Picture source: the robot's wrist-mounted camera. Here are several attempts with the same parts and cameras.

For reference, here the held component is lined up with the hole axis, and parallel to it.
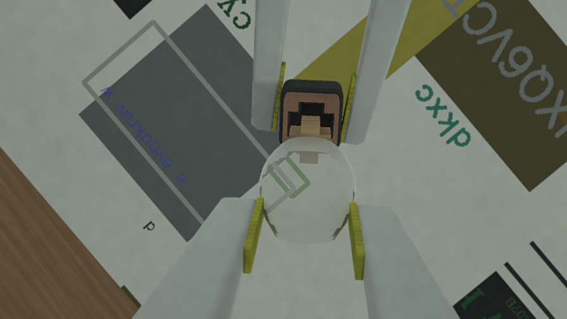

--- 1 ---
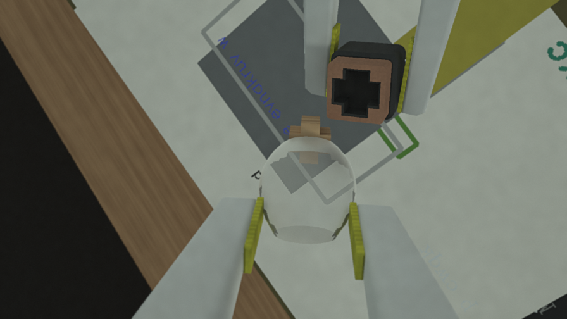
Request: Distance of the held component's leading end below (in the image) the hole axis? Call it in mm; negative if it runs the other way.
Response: 11.0
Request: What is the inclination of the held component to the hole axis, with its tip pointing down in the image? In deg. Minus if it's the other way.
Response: 6.0
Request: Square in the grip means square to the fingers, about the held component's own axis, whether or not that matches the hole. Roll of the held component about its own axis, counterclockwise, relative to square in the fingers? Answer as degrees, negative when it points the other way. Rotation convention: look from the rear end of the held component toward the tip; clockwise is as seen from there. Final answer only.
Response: 0.0
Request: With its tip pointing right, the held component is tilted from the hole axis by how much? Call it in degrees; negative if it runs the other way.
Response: -16.7
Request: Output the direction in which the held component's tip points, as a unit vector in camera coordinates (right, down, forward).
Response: [0.05, -0.29, 0.96]

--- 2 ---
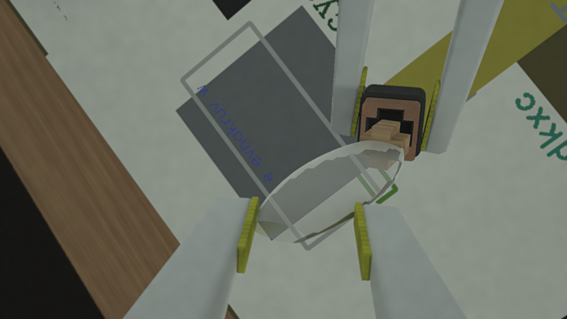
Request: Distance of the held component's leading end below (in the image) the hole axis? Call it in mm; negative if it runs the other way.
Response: -1.0
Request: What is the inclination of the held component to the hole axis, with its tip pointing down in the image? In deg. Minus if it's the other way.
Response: 0.0
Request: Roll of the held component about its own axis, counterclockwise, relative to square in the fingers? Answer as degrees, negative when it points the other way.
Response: 0.2
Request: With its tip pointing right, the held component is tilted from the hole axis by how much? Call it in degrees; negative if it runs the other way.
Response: 12.8
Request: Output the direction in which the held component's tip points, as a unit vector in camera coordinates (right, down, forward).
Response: [0.44, -0.26, 0.86]

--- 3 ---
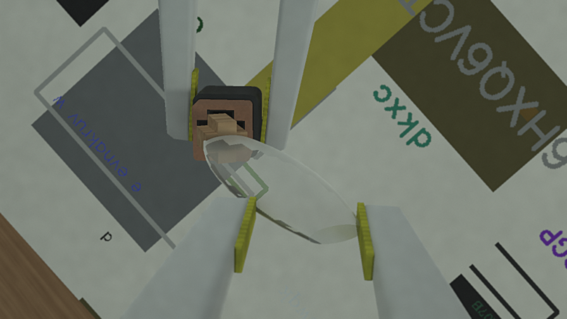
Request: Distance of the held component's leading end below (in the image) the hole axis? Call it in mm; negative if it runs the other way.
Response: -2.2
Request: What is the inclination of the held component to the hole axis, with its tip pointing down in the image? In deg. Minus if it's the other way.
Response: -1.7
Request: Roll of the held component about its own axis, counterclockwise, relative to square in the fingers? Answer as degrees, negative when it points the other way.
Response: -0.2
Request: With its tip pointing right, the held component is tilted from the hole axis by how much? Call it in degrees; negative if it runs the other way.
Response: -27.0
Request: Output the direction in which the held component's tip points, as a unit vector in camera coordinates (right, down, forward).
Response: [-0.40, -0.29, 0.87]

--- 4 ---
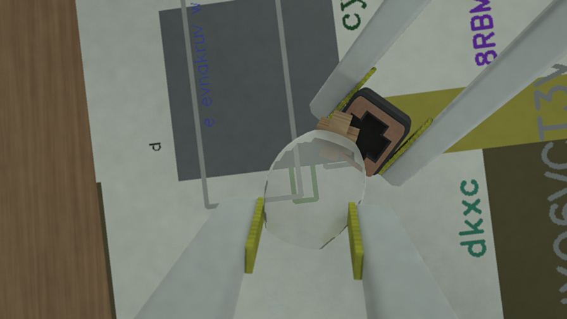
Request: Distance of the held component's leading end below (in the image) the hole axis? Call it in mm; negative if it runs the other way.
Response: -2.2
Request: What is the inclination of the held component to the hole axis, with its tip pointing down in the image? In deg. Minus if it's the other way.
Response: -7.3
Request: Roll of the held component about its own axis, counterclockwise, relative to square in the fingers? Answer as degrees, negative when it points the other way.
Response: -14.6
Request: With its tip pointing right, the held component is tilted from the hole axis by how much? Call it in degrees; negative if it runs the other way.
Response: -1.9
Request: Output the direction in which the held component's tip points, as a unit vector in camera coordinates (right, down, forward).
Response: [0.19, -0.31, 0.93]

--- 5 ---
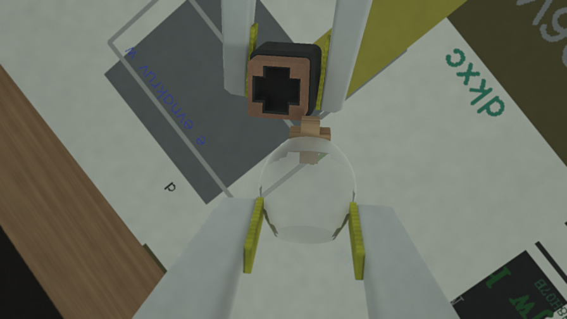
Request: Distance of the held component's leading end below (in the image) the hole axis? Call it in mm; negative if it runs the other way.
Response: 11.3
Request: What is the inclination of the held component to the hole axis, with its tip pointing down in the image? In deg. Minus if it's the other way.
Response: 3.7
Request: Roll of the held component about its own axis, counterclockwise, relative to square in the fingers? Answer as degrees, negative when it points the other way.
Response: 0.0
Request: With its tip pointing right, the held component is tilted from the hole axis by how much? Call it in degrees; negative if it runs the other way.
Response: -7.7
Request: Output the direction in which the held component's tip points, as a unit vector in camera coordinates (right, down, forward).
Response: [0.05, -0.29, 0.96]
